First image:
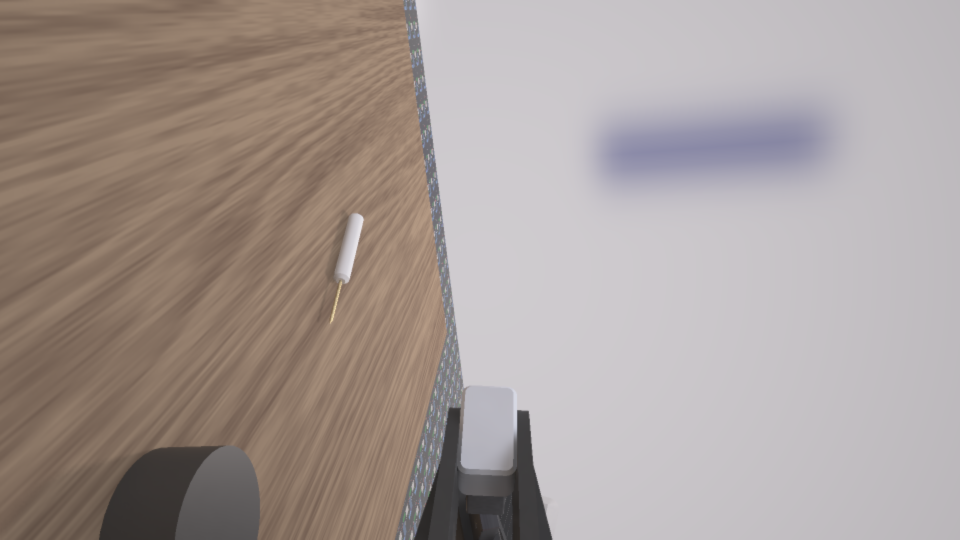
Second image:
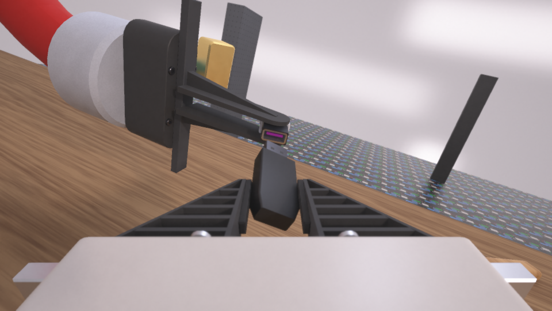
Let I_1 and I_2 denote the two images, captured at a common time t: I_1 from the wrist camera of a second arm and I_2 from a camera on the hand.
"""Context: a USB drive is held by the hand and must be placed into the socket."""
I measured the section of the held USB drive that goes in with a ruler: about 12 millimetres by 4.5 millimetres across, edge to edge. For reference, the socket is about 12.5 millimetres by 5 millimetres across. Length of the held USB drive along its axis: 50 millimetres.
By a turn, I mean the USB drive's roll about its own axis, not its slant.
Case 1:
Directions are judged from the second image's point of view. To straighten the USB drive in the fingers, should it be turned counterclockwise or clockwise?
Counterclockwise
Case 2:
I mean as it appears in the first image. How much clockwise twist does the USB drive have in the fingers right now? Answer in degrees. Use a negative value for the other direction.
-28
